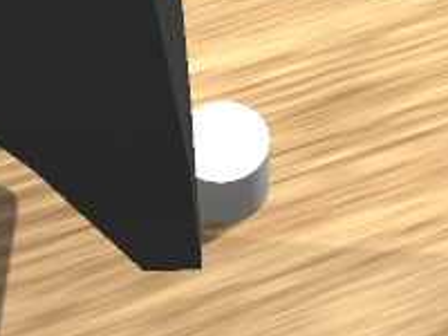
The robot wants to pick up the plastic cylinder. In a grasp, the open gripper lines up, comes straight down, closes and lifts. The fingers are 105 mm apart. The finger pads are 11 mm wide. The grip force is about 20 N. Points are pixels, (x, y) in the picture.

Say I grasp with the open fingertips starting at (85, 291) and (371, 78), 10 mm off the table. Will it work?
Yes.
